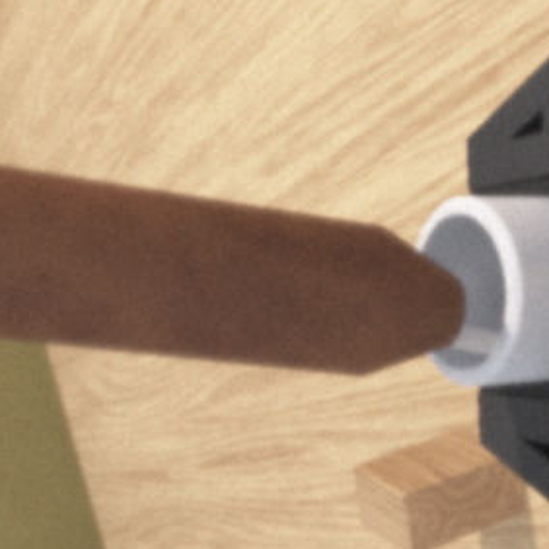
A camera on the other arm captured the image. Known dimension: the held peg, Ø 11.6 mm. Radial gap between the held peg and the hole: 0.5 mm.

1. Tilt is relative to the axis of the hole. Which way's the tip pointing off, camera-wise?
Toward the camera.

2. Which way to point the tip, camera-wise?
Away from the camera.

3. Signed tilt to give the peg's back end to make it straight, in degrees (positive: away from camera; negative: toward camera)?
-5°

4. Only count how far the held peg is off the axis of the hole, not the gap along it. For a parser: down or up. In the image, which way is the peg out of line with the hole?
down

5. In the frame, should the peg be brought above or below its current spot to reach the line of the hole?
Above

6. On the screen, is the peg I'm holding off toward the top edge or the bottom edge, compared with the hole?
bottom

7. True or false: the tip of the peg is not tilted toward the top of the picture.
True

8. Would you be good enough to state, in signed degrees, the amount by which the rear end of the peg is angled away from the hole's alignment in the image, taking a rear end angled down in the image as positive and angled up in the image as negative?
-9°

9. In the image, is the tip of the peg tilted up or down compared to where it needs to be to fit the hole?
down
